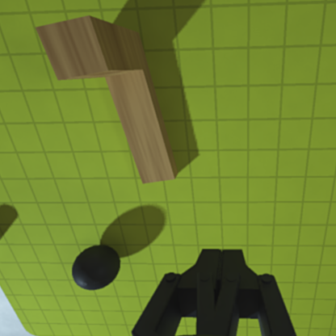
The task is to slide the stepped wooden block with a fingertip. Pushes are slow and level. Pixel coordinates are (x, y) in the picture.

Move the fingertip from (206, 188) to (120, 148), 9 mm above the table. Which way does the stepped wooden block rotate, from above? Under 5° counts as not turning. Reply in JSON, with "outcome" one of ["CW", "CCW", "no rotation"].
{"outcome": "CW"}

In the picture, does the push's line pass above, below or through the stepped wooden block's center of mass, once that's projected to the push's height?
Below it

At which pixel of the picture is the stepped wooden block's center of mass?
(124, 90)

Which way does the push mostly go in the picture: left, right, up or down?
left
